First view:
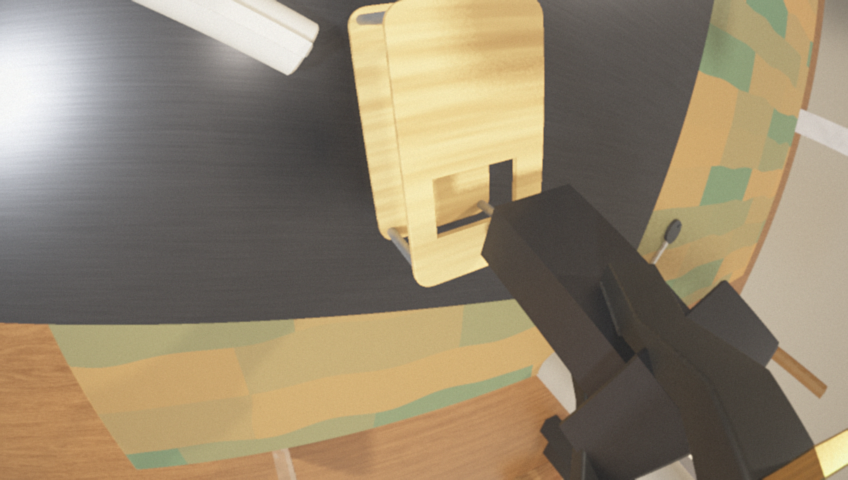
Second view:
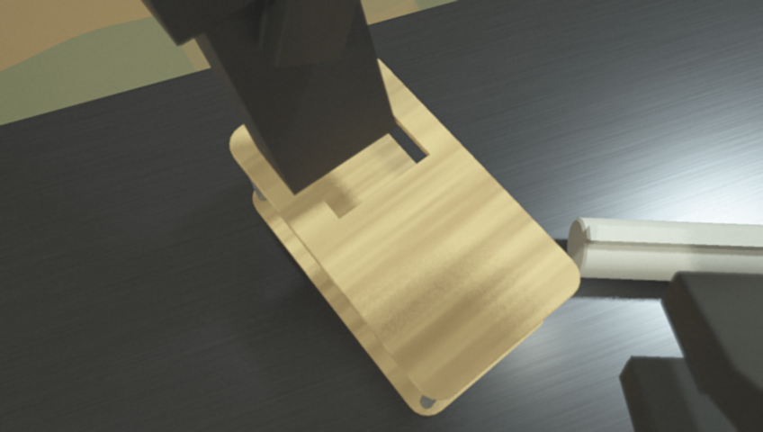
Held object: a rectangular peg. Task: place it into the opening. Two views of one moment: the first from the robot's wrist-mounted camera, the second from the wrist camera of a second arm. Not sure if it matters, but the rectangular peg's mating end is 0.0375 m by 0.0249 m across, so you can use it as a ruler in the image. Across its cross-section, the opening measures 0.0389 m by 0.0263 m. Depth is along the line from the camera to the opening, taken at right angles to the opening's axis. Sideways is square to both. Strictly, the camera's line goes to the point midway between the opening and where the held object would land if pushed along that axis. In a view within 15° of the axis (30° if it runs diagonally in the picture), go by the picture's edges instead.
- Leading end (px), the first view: (525, 218)
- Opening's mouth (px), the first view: (477, 197)
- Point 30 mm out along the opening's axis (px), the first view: (522, 230)
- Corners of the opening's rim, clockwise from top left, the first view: (432, 179), (516, 157), (515, 212), (437, 238)
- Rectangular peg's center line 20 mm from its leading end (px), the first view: (558, 254)
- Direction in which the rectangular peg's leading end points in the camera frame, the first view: [-0.47, -0.68, 0.57]
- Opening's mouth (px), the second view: (361, 158)
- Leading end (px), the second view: (326, 138)
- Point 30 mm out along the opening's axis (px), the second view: (359, 109)
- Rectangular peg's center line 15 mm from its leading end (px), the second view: (311, 104)
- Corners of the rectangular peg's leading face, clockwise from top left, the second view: (257, 149), (354, 87), (397, 127), (294, 195)
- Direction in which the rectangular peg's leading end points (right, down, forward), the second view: [0.22, 0.57, 0.80]
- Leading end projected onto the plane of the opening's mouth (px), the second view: (330, 167)
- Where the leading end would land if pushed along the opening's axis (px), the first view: (499, 199)

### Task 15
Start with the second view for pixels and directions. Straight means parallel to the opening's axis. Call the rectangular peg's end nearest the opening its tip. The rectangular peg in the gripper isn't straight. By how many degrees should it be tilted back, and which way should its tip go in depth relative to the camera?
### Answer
13.3°, tip away from the camera

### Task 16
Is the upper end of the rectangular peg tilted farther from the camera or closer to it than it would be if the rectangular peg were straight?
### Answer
farther

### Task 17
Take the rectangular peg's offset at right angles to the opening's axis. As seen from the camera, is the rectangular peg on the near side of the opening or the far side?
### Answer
near

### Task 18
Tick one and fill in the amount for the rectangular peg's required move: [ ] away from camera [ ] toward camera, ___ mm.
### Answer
Away from camera, 2.2 mm

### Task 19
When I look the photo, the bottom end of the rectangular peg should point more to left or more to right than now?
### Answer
left

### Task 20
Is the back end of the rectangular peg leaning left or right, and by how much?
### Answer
Left, 11.6°

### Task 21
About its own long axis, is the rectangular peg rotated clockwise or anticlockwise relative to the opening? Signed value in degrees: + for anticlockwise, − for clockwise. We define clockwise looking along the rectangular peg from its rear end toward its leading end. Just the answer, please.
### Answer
-3.2

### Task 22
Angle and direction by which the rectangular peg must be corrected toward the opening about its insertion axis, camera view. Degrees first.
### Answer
3.2° counterclockwise

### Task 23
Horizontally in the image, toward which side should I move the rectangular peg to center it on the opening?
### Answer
The right.

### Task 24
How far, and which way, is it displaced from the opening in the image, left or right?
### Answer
10.9 mm left
